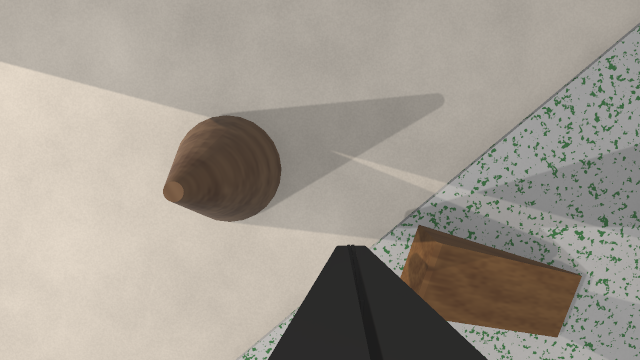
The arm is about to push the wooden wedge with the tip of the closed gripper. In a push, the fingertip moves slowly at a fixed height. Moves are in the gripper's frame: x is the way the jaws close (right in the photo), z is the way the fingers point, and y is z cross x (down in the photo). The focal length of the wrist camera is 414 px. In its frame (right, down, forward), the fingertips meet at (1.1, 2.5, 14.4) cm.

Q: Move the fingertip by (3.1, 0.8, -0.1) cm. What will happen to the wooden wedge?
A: It slides along with almost no turn.
